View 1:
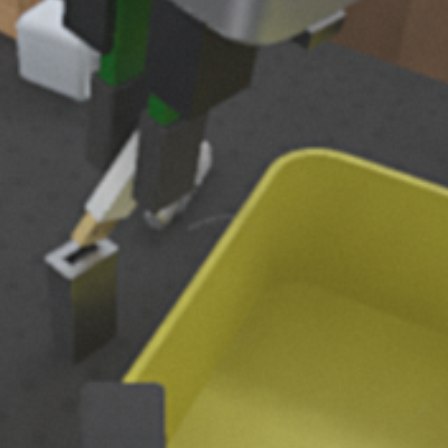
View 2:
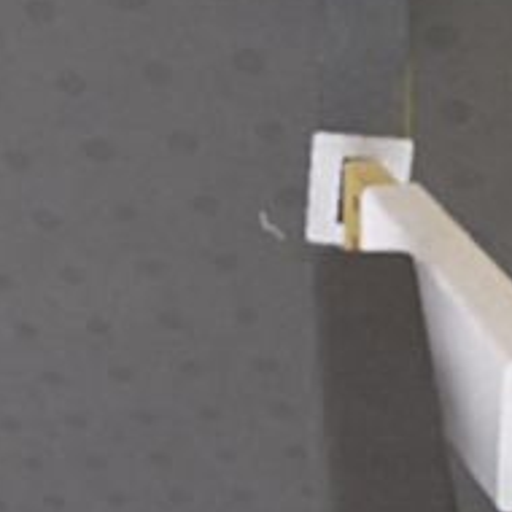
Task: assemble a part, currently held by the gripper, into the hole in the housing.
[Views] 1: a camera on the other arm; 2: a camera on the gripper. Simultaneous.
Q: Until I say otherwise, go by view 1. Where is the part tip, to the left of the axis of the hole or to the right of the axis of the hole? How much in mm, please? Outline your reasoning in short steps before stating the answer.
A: Tip at (88,238), hole at (81,253)
Gap along the axis ≈ 4.7 mm
Pushed straight in, it lands at (88,249)
Its miss has a component of 7.0 px right
Scale that way ≈ 3.2 px/mm
Offset = 7.0 / 3.2 = 2.2 mm
=> 2.2 mm right

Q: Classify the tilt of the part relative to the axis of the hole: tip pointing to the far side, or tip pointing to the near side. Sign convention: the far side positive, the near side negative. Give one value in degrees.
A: -4

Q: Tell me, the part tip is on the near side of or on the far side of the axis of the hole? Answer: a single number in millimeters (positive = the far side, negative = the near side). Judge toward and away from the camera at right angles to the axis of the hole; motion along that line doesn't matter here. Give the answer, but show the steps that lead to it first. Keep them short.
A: View 1: tip at (88,238), hole at (81,253)
View 2: tip at (360,205), hole at (357,192)
Let g be the gap along the axis, d the offset away from view 1's camera, and s the offset to the right in view 1
s ≈ 2.2 mm
In view 1 it looks 4.4 mm out along the axis: 0.7 g + 0.71 d = 4.4
In view 2 it looks 1.5 mm out along the axis: 0.71 g - 0.48 d - 0.52 s = 1.5
Solving: g = 4.7 mm, d = 1.5 mm
=> 1.5

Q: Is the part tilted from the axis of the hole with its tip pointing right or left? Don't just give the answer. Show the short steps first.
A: Tip at (88,238)
20 mm back along its center line: (119,193)
If it were straight, that would be at (86,190)
The difference has a component of 33.0 px right
At about 3.37 px/mm, that's 33.0 / 3.37 = 9.8 mm
Its rear end leans asin(9.8 / 20) = 29° that way, so its tip points left
=> Left
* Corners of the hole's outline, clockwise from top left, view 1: (60,258), (91,239), (101,247), (71,267)
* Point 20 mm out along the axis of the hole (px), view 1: (79,206)
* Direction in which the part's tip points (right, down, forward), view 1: [-0.50, 0.70, 0.51]
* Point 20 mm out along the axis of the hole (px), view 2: (354,316)
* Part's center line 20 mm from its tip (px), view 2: (412,271)
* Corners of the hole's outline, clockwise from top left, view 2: (341,156), (381,159), (373,227), (335,224)
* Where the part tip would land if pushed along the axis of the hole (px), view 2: (361,178)

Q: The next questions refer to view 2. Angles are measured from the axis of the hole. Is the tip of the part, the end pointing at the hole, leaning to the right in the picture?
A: No

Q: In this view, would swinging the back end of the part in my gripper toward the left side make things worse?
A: No

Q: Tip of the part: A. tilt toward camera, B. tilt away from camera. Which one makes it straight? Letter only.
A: A

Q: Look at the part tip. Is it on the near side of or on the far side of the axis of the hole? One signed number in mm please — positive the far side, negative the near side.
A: -2.6

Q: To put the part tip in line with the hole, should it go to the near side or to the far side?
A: Far side
